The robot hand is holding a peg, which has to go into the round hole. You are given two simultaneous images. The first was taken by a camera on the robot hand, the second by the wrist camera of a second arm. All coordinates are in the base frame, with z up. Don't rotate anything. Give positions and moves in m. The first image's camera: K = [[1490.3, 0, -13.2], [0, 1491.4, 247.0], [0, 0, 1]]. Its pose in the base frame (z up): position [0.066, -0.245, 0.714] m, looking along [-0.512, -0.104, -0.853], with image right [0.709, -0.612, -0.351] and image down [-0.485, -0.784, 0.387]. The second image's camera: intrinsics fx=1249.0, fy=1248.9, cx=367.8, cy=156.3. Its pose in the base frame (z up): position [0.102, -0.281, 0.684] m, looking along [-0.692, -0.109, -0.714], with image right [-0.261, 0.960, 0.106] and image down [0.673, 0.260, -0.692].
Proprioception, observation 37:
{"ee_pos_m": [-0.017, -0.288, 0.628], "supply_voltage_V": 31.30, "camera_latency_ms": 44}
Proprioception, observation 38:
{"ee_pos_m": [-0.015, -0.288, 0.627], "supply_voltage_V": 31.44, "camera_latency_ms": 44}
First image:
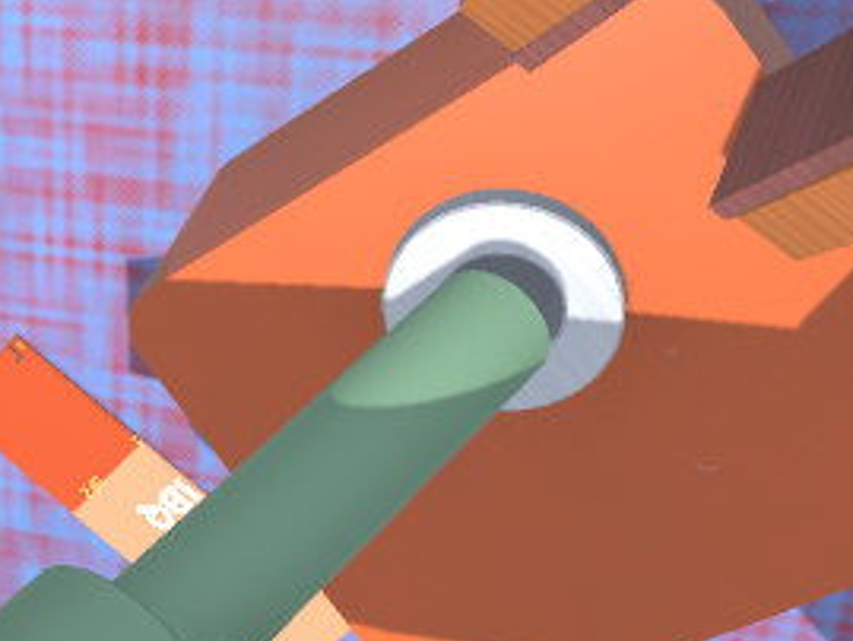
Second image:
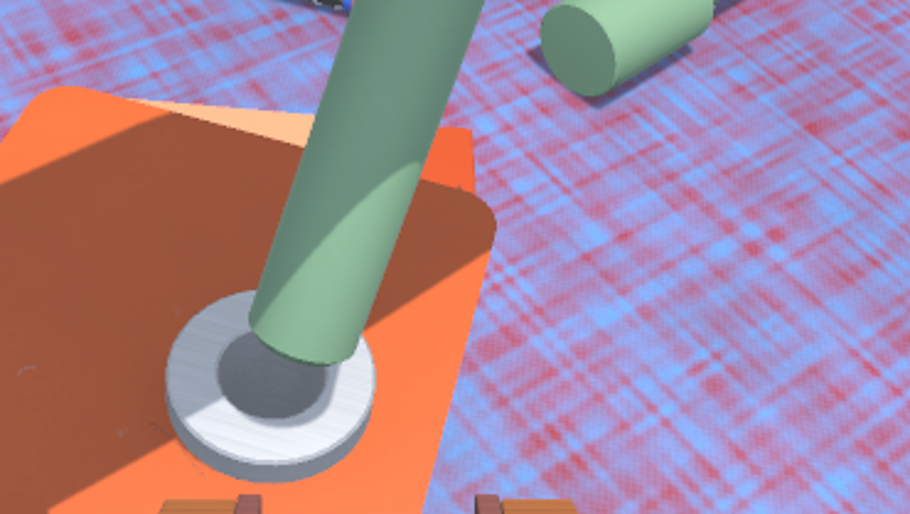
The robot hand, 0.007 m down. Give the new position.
[-0.015, -0.288, 0.620]

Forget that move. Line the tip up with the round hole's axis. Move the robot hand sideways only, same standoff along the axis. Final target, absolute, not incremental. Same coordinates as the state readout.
[-0.018, -0.291, 0.627]
